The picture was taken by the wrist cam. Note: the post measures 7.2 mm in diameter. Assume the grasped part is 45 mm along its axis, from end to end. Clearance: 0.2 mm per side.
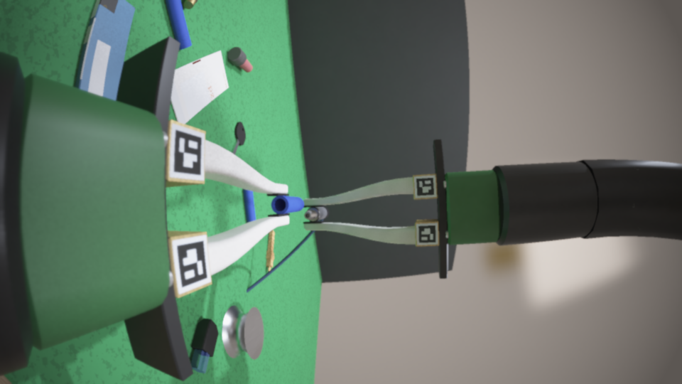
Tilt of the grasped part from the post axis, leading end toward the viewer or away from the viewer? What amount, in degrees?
5.0° away
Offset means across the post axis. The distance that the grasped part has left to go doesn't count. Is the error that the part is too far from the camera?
Yes
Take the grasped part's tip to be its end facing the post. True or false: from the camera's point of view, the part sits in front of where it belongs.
False
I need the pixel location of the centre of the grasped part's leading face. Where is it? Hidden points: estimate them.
(296, 204)
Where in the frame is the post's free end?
(307, 215)
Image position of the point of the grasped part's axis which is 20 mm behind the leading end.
(290, 204)
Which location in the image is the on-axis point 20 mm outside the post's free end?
(299, 217)
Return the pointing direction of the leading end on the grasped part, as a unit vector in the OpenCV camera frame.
[0.06, 0.04, 1.00]
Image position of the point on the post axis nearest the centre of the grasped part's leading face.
(306, 215)
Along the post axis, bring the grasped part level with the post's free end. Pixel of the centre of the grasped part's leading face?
(298, 204)
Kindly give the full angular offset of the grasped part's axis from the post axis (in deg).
5.0
